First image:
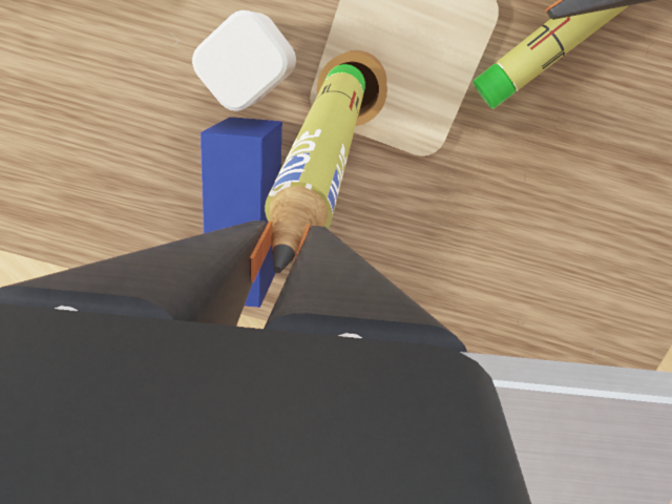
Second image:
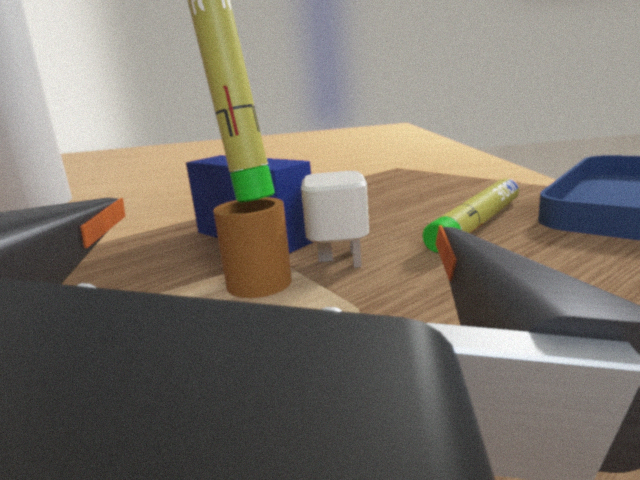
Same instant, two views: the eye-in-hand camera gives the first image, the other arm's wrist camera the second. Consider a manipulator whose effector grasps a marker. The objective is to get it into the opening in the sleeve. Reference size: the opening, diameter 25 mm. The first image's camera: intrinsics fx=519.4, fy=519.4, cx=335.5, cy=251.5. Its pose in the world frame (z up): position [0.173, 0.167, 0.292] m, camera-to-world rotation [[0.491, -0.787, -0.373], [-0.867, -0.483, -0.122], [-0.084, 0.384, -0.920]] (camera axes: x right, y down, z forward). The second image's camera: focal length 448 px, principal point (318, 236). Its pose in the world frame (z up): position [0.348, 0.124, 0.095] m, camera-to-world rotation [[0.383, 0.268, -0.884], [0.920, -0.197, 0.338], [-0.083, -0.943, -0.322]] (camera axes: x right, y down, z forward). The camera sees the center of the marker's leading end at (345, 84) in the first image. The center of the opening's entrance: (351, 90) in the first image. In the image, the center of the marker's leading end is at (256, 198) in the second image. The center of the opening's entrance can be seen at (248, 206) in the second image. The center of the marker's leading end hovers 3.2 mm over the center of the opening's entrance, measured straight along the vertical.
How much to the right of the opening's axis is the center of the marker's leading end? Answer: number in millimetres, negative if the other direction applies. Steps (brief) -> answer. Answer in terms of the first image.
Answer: Leading end at (345, 84), opening at (351, 90)
Gap along the axis ≈ 3.2 mm
Pushed straight in, it lands at (345, 83)
Its miss has a component of 6.1 px left
Scale that way ≈ 2.18 px/mm
Offset = 6.1 / 2.18 = 2.8 mm
=> -2.8
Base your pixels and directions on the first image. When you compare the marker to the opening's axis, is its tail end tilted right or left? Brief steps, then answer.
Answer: Leading end at (345, 84)
50 mm back along its center line: (331, 122)
If it were straight, that would be at (336, 96)
The difference has a component of 4.9 px left
At about 2.71 px/mm, that's 4.9 / 2.71 = 1.8 mm
Its tail end leans asin(1.8 / 50) = 2° that way, so its leading end points right
=> left
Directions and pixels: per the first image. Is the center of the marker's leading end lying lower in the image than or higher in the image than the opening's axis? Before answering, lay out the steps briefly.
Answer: Leading end at (345, 84), opening at (351, 90)
Gap along the axis ≈ 3.2 mm
Pushed straight in, it lands at (345, 83)
Its miss has a component of 6.3 px toward the top of the picture
Scale that way ≈ 2.28 px/mm
Offset = 6.3 / 2.28 = 2.8 mm
=> higher
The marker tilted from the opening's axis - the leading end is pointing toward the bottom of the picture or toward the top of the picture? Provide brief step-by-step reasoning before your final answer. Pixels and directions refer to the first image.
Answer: Leading end at (345, 84)
50 mm back along its center line: (331, 122)
If it were straight, that would be at (336, 96)
The difference has a component of 26.6 px toward the bottom of the picture
At about 2.8 px/mm, that's 26.6 / 2.8 = 9.5 mm
Its tail end leans asin(9.5 / 50) = 11° that way, so its leading end points toward the top of the picture
=> up
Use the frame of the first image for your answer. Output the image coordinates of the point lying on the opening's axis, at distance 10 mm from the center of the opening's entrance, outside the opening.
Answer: (350, 92)
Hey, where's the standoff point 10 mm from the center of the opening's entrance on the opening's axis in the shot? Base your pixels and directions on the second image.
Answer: (245, 185)
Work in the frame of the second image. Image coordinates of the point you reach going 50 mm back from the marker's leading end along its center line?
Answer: (230, 89)
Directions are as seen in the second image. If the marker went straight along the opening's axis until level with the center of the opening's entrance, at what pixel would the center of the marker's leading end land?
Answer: (257, 205)
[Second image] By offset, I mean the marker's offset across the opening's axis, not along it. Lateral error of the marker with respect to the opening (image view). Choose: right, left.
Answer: Right
